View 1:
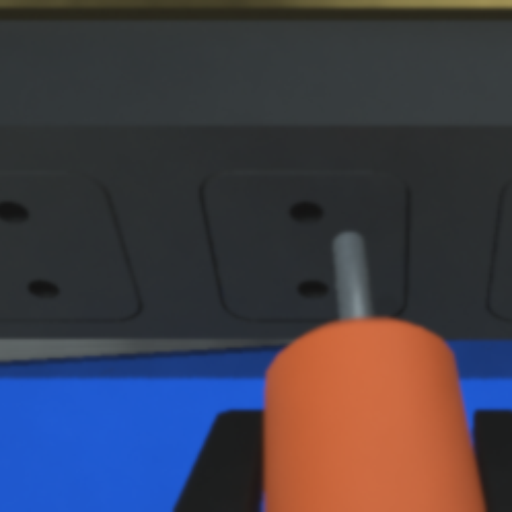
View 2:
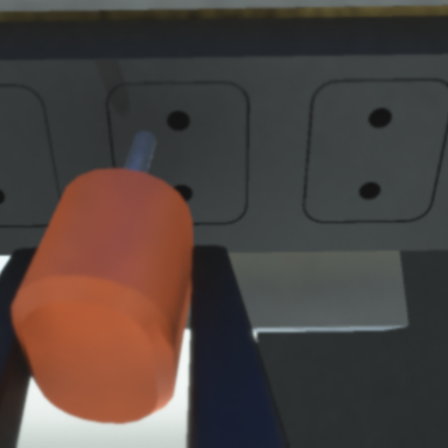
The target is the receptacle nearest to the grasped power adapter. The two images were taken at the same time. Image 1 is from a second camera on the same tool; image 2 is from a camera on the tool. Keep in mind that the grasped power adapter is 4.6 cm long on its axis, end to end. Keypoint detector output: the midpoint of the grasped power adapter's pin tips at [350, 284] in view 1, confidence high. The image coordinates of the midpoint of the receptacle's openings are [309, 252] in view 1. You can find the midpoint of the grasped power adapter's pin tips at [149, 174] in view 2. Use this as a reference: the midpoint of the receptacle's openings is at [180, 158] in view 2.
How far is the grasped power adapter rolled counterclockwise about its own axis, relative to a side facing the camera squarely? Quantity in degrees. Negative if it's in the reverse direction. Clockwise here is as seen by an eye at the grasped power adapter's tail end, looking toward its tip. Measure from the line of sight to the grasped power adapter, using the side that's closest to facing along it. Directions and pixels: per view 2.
17

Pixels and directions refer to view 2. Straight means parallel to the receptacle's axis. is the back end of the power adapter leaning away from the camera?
yes

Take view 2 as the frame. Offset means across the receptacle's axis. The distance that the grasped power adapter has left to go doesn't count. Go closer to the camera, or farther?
Closer.

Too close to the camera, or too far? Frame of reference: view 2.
Too far.

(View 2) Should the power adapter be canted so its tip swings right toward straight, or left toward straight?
Left

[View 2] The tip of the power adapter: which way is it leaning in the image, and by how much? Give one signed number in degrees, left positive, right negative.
-6°

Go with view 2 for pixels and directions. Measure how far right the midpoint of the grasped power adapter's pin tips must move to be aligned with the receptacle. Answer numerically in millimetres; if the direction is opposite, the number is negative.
6
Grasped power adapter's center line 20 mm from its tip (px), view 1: [362, 409]
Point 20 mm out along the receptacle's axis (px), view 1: [300, 376]
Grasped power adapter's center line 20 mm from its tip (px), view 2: [129, 243]
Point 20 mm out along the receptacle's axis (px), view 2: [176, 216]
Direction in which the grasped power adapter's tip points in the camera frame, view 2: [0.10, -0.56, 0.82]
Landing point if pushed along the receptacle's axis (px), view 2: [151, 159]
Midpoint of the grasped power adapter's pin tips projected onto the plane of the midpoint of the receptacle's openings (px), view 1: [351, 252]

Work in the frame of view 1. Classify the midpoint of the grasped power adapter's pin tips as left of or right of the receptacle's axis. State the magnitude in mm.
6 mm right
